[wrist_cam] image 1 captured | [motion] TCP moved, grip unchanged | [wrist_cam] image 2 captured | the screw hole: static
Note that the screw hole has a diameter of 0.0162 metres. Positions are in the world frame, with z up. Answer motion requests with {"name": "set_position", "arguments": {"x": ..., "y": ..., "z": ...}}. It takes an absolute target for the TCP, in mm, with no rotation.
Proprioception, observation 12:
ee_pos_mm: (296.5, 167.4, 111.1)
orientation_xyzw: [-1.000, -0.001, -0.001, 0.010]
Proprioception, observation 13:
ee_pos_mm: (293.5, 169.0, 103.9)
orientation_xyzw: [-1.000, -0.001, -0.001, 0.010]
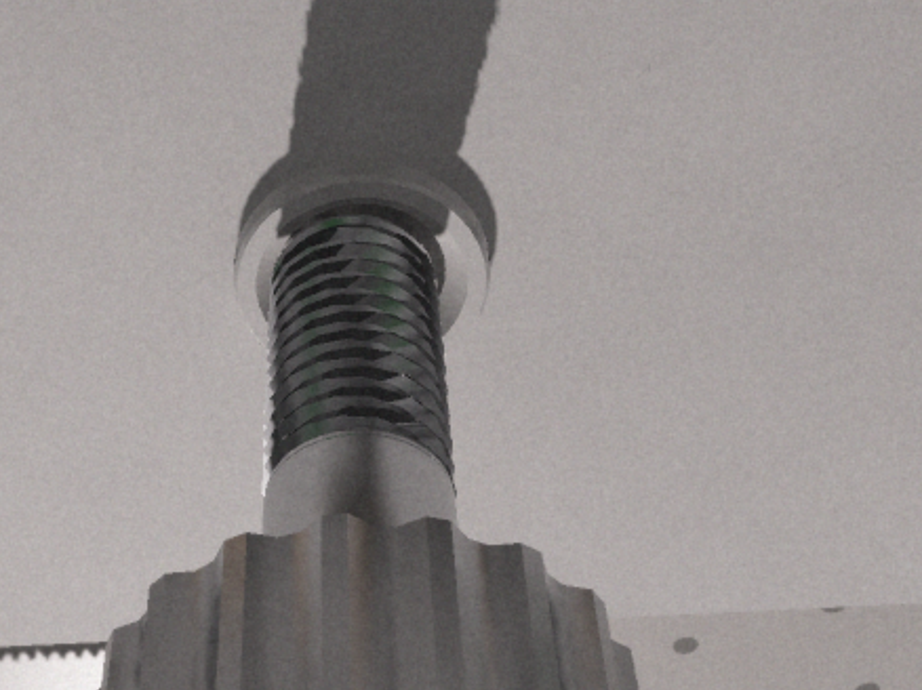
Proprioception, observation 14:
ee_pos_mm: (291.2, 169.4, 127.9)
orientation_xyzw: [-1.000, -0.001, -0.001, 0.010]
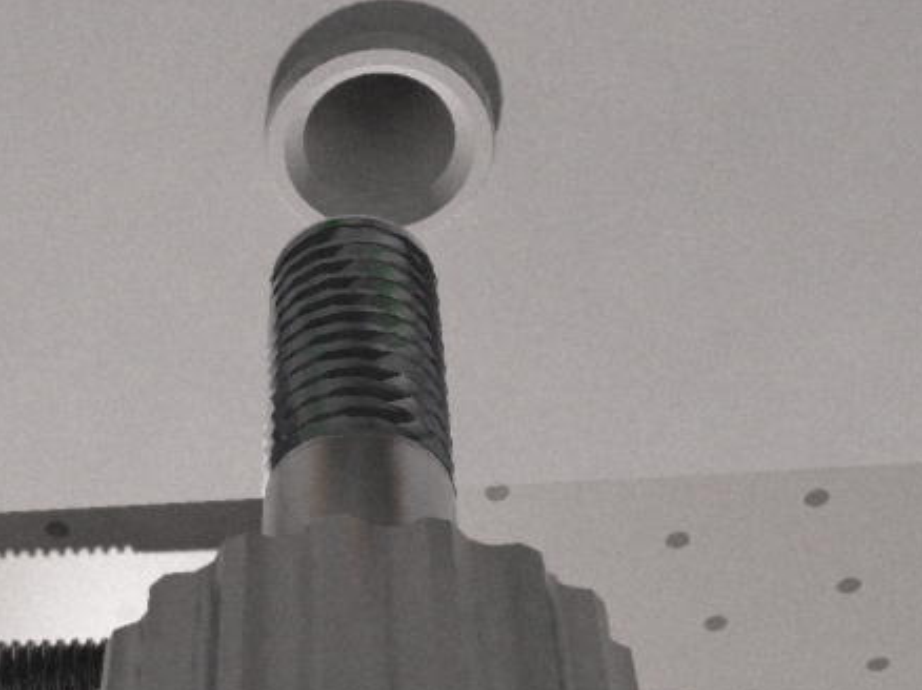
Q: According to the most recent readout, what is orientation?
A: [-1.000, -0.001, -0.001, 0.010]
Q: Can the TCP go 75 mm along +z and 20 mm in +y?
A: {"name": "set_position", "arguments": {"x": 291.2, "y": 189.4, "z": 202.9}}
